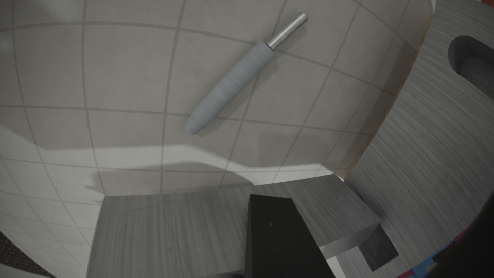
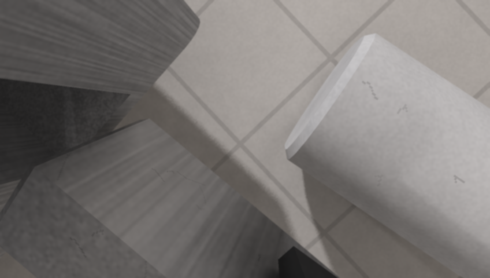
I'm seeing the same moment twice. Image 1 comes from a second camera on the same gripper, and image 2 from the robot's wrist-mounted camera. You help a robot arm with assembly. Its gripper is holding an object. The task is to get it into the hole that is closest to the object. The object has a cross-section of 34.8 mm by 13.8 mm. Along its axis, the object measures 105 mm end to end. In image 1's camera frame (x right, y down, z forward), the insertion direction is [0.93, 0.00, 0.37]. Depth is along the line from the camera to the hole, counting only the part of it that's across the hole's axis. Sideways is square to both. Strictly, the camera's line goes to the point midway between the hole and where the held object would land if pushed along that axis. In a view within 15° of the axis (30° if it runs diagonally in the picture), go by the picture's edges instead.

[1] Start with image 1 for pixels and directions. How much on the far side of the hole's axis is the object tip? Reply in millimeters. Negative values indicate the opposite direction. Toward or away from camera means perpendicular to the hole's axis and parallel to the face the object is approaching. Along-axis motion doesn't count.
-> 0.5
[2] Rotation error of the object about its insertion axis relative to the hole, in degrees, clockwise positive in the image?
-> -12
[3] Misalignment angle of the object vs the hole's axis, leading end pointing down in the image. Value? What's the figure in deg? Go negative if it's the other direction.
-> -1
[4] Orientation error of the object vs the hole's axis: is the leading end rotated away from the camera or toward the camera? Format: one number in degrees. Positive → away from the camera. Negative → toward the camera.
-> -3
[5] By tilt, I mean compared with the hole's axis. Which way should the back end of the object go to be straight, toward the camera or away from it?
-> Toward the camera, by 3°.
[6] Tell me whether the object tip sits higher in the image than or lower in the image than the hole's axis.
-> higher
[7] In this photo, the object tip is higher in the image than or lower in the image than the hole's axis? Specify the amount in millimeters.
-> higher, 13.9 mm
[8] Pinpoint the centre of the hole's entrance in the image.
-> [365, 230]
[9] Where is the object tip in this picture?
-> [352, 205]
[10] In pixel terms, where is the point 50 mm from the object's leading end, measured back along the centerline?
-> [254, 231]
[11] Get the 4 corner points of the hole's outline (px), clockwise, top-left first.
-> [355, 187], [399, 255], [372, 272], [336, 209]
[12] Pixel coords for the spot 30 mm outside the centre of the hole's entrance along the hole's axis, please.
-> [318, 249]
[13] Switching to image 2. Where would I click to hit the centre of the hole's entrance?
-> [38, 137]
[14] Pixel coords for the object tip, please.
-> [80, 161]
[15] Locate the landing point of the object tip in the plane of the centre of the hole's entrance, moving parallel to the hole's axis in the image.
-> [67, 150]
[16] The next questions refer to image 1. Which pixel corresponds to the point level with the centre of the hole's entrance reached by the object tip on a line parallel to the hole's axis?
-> [356, 204]
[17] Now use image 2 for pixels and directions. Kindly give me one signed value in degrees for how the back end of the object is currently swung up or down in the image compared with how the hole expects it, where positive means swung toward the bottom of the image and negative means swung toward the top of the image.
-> -3°
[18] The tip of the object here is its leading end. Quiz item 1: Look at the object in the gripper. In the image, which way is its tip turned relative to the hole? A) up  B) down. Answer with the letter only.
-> B
